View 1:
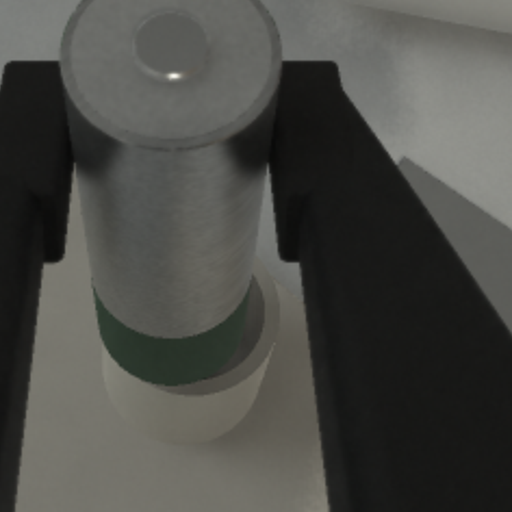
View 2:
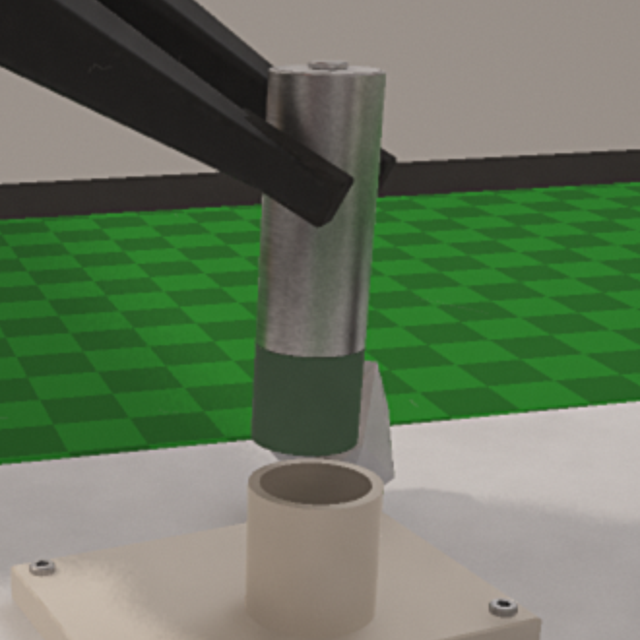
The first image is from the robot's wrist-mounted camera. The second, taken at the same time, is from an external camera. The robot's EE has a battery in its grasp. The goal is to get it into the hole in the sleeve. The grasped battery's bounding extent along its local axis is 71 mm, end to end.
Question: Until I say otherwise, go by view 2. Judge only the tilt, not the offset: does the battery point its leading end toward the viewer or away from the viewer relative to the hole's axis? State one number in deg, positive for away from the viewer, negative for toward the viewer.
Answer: -2.1
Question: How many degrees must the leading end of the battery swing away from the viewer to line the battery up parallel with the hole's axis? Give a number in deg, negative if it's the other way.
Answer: 2.1
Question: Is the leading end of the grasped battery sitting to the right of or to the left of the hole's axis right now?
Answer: Left
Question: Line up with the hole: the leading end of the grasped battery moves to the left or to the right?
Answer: Right
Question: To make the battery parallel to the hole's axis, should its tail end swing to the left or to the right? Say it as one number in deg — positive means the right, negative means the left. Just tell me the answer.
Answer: -1.1
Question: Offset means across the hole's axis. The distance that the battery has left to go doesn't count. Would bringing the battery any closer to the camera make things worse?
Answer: No
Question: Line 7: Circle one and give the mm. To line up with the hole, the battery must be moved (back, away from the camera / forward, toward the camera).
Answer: Forward, toward the camera, 4.2 mm
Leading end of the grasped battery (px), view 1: (171,315)
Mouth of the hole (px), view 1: (191,308)
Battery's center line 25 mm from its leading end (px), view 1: (171,244)
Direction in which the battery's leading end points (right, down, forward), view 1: [-0.01, 0.48, 0.88]
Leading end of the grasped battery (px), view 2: (304,440)
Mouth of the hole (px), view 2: (315,483)
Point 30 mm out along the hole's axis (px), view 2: (322,335)
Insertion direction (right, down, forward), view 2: [0.01, 0.91, 0.41]
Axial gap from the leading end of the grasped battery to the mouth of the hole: 7.3 mm
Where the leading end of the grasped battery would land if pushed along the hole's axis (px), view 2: (302,474)
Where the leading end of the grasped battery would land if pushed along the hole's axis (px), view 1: (169,332)
